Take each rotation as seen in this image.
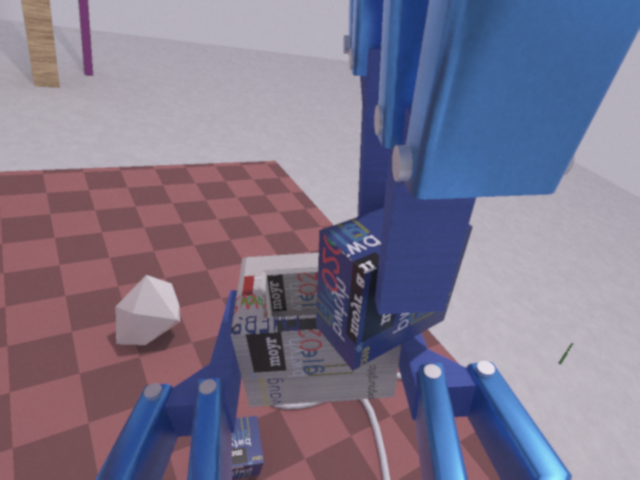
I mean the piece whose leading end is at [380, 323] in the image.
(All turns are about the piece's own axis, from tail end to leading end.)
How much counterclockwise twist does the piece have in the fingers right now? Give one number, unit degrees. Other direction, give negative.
+29.7

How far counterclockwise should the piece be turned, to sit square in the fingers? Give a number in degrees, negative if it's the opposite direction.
-29.7
